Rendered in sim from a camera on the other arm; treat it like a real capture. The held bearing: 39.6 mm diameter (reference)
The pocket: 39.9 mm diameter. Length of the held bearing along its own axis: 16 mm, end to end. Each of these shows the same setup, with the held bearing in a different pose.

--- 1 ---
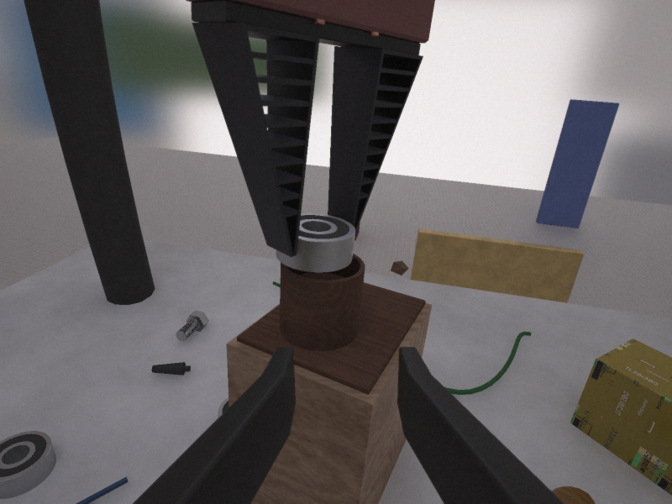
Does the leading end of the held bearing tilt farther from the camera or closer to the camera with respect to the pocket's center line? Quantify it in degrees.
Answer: 1 degree farther
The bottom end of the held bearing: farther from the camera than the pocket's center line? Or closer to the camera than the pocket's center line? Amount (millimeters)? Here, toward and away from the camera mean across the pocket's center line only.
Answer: 4.6 mm closer
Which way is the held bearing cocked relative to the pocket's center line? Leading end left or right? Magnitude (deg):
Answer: 1 degree left
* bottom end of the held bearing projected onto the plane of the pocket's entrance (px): (313, 265)
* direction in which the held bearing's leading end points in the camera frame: [-0.09, 0.91, 0.40]
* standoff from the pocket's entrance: 5.9 mm

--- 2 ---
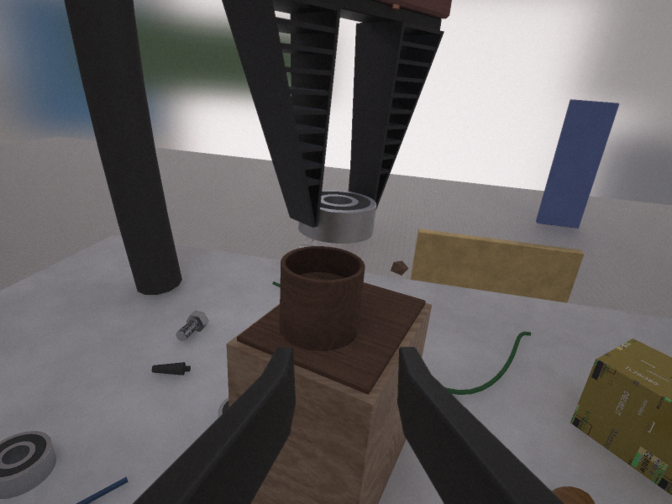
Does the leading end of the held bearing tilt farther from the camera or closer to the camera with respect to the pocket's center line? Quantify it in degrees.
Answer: 0 degrees
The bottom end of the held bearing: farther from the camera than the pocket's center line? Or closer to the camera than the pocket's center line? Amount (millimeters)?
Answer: 4.4 mm farther
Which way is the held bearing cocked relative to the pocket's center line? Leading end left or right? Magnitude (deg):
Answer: 0 degrees
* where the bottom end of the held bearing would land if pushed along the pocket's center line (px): (333, 259)
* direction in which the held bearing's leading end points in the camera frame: [-0.07, 0.92, 0.40]
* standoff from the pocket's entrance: 17.6 mm

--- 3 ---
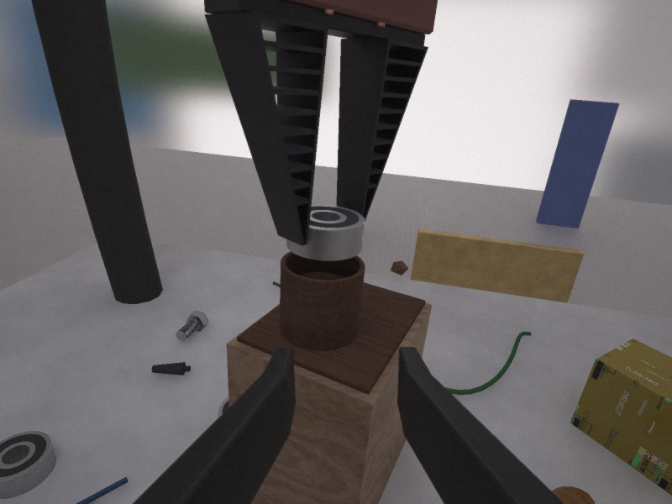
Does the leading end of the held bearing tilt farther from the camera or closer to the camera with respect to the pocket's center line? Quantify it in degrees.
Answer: 0 degrees
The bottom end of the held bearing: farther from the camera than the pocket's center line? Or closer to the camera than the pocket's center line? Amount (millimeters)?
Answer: 0.0 mm
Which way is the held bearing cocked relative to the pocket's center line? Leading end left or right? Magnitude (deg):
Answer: 0 degrees
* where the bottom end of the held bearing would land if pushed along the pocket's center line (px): (323, 262)
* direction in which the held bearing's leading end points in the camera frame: [-0.07, 0.92, 0.40]
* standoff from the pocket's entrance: 9.9 mm

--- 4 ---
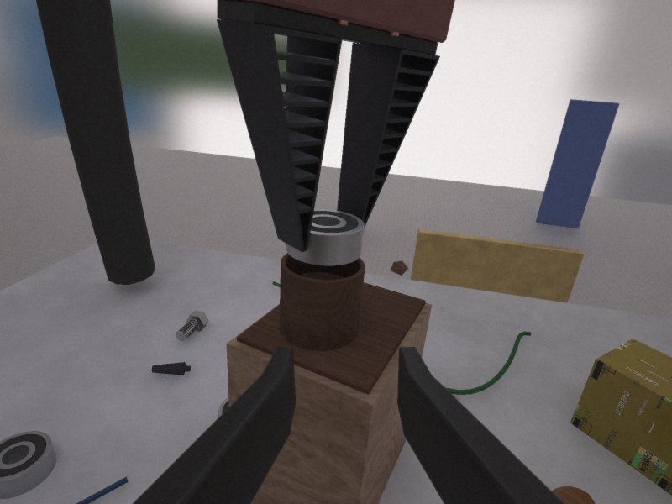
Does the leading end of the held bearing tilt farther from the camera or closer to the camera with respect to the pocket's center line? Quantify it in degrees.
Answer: 0 degrees
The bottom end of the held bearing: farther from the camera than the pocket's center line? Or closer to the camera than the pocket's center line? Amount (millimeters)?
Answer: 0.1 mm closer
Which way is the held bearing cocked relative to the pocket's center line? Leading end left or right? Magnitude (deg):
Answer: 0 degrees
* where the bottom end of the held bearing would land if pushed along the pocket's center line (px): (323, 262)
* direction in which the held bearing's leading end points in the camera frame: [-0.07, 0.92, 0.40]
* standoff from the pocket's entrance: 7.4 mm

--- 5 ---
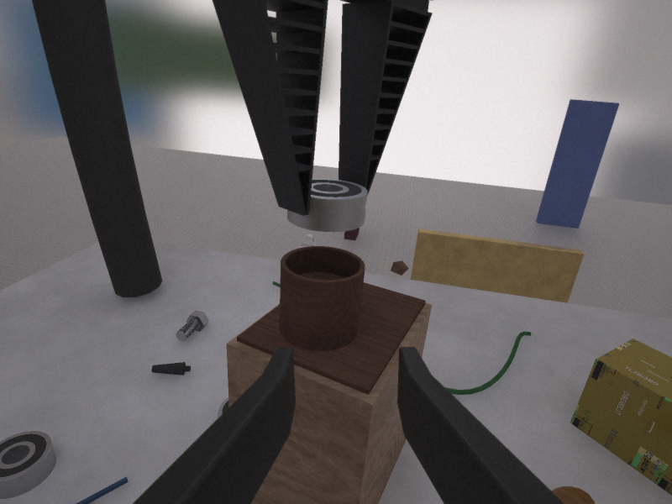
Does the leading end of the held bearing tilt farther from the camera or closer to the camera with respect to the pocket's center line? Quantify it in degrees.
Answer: 0 degrees
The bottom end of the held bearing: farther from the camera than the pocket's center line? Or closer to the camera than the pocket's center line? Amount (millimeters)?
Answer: 0.1 mm closer
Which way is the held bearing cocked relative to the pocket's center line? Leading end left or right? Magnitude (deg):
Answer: 0 degrees
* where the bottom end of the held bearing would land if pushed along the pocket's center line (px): (323, 262)
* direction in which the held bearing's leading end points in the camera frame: [-0.07, 0.92, 0.39]
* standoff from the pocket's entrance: 24.8 mm

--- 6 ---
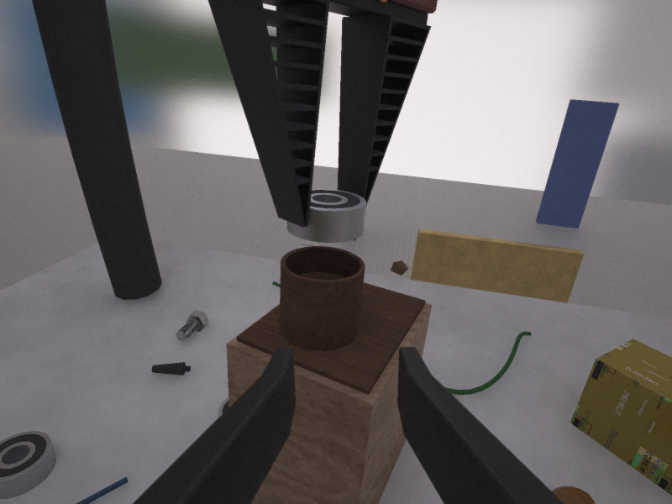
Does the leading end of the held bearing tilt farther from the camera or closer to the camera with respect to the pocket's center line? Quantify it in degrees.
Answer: 0 degrees
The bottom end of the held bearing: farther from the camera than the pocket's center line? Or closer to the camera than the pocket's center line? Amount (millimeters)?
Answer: 0.1 mm farther
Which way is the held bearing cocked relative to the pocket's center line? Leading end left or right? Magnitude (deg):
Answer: 0 degrees
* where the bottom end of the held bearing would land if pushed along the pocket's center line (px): (323, 262)
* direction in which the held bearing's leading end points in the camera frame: [-0.06, 0.92, 0.39]
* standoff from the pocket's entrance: 19.2 mm
